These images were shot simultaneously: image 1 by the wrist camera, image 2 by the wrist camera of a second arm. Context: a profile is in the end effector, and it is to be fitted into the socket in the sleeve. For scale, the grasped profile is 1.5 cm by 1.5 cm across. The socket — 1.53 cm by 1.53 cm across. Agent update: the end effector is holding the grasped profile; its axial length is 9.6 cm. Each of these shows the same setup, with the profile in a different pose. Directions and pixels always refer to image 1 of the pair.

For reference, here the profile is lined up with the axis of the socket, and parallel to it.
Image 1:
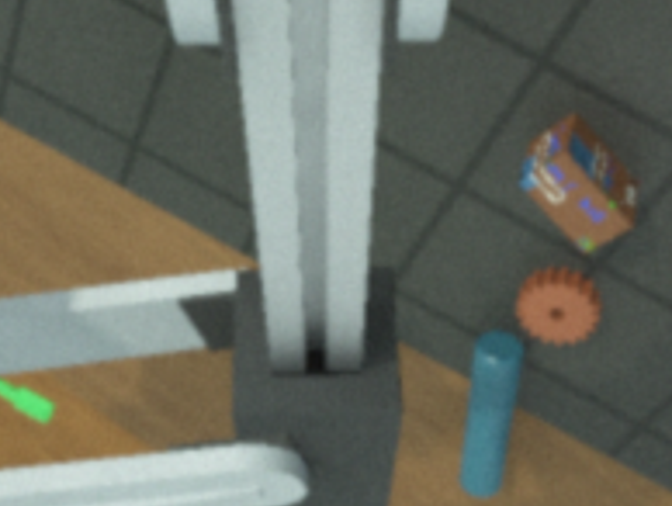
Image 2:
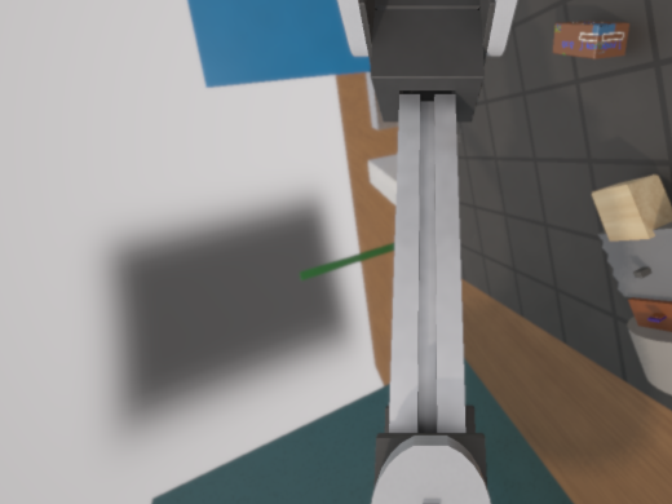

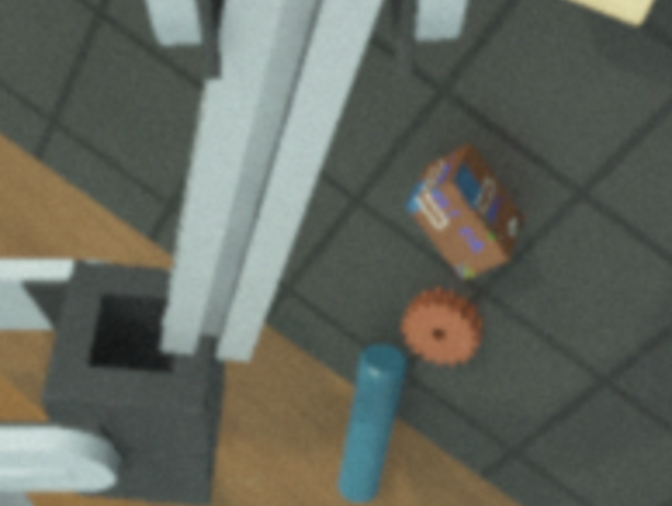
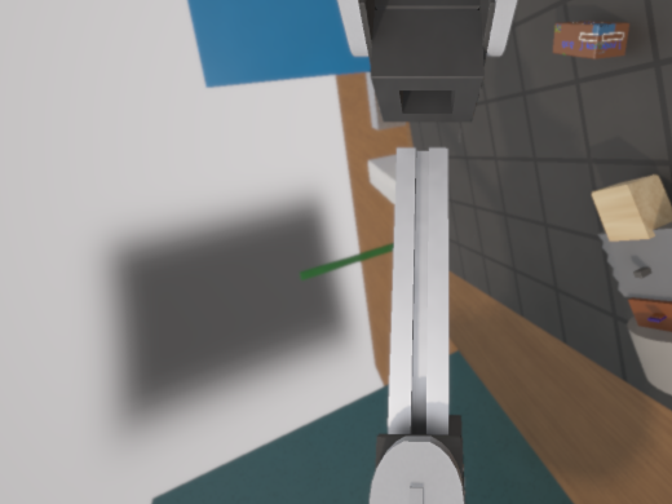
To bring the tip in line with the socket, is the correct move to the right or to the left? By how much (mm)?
Left, 12.9 mm
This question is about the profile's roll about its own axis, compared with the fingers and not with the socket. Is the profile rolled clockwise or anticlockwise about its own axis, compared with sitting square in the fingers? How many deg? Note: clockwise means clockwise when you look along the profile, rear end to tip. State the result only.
Clockwise, 3°
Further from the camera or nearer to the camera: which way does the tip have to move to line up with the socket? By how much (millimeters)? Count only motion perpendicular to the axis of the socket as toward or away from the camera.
Further, 4.3 mm
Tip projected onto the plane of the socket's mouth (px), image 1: (209, 345)

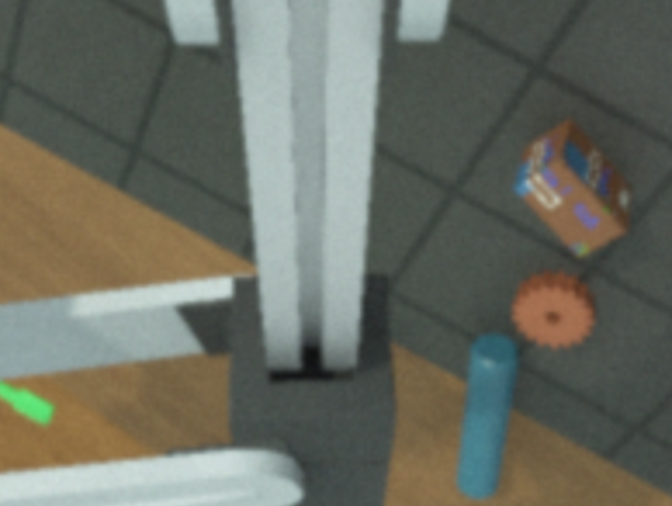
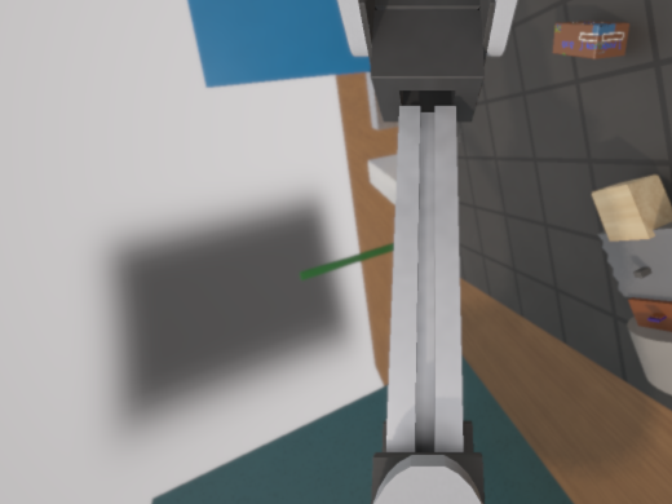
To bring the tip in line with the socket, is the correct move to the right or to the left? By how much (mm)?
Left, 0.1 mm
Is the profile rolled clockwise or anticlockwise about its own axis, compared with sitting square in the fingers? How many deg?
0°
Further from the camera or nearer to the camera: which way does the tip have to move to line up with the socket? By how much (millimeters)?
Nearer, 0.1 mm
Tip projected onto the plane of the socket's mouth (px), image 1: (311, 342)

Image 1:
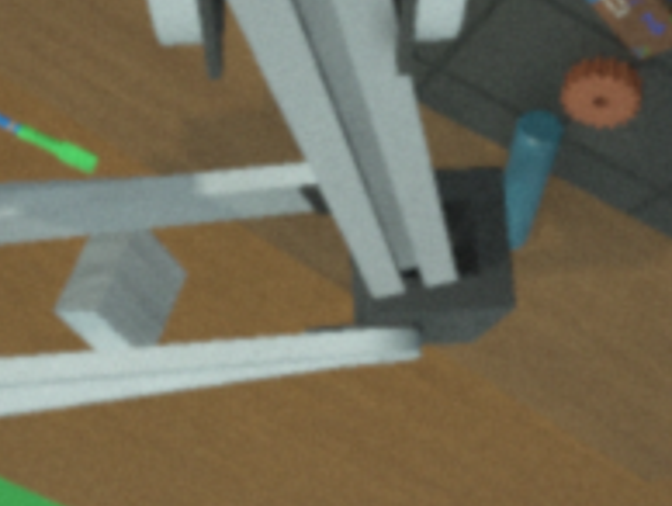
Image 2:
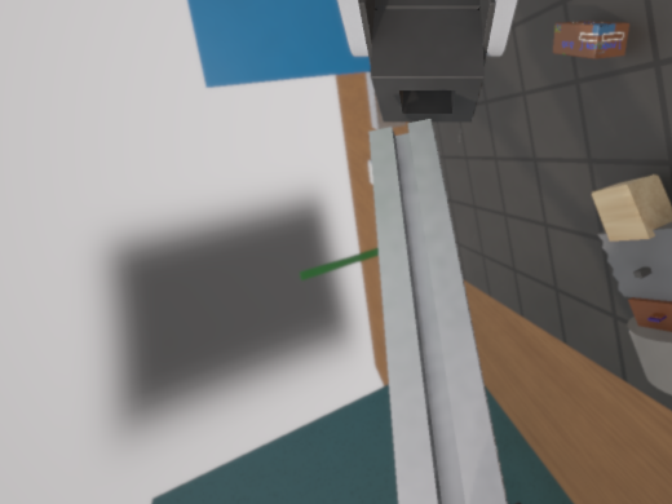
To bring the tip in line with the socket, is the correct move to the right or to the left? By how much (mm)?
Right, 7.4 mm
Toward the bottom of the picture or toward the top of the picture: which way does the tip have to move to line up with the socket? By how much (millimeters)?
Up, 5.9 mm
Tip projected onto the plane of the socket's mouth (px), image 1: (399, 267)

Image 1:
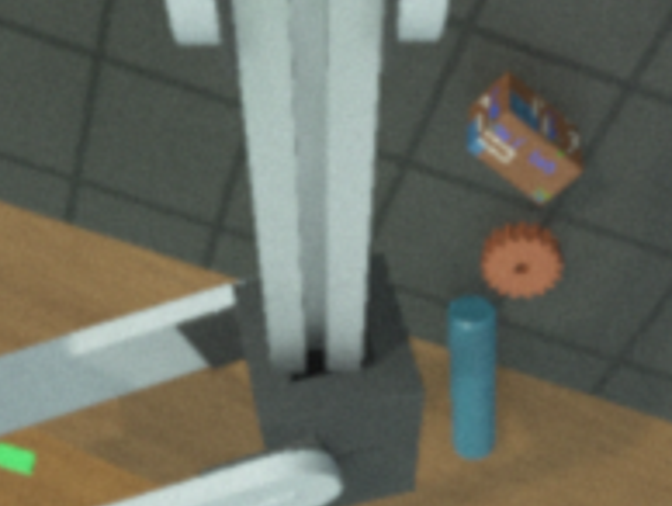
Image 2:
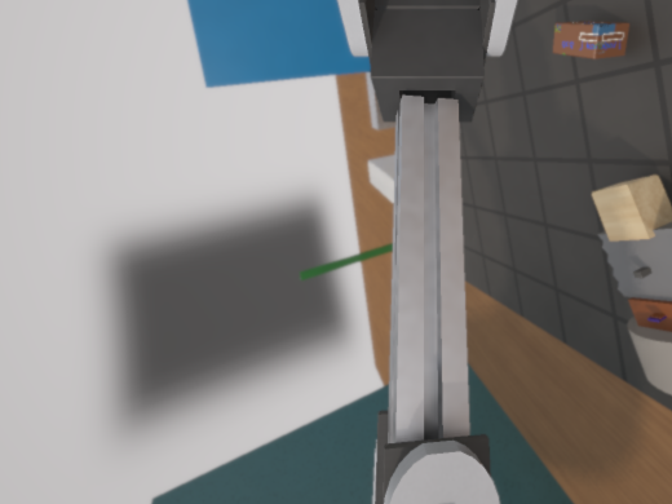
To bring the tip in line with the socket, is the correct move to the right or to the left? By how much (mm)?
Right, 1.5 mm
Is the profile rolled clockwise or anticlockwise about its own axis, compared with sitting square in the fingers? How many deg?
0°
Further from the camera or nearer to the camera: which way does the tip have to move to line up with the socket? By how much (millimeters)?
Further, 0.7 mm
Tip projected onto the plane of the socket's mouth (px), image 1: (316, 339)

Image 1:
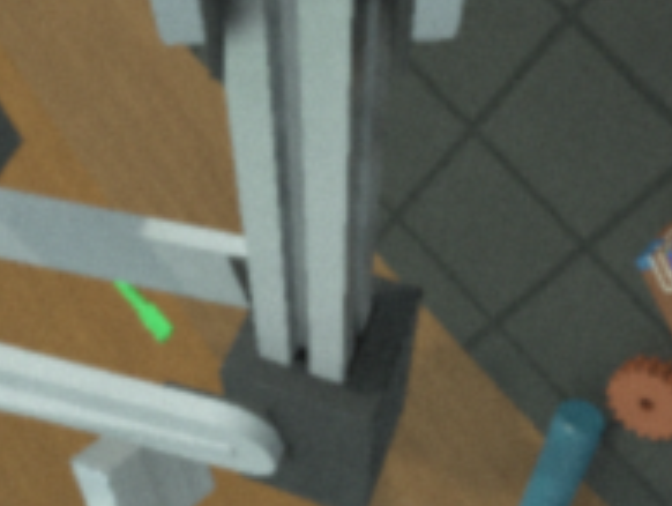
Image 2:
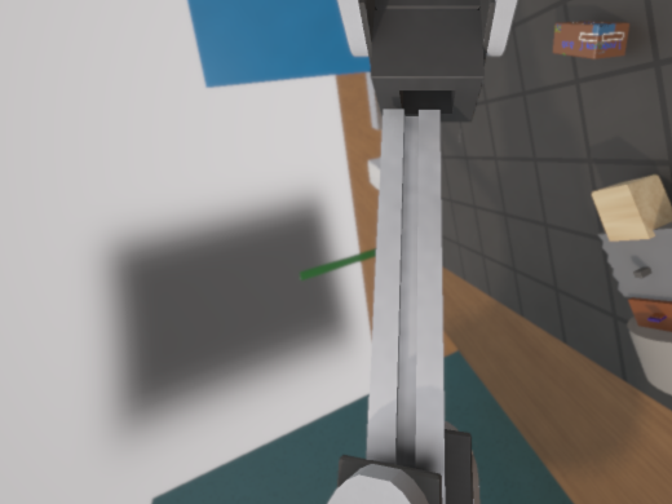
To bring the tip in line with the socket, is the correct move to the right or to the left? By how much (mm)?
Right, 1.4 mm
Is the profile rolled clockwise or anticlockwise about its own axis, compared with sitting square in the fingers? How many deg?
Clockwise, 22°
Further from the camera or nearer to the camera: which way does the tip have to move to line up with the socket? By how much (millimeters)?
Further, 4.0 mm
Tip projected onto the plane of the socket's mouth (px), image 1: (316, 347)
